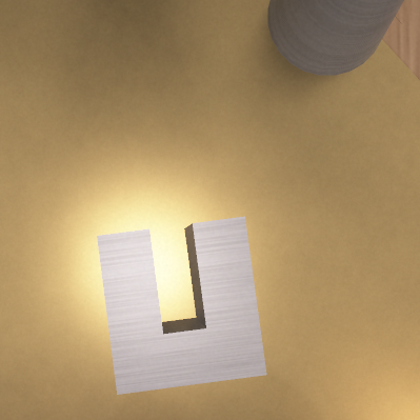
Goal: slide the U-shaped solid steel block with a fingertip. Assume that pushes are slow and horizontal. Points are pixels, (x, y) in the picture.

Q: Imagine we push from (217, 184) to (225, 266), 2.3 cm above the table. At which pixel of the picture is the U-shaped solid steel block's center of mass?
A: (178, 306)

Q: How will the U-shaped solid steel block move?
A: It slides, and turns clockwise by about 20° (seen from above).
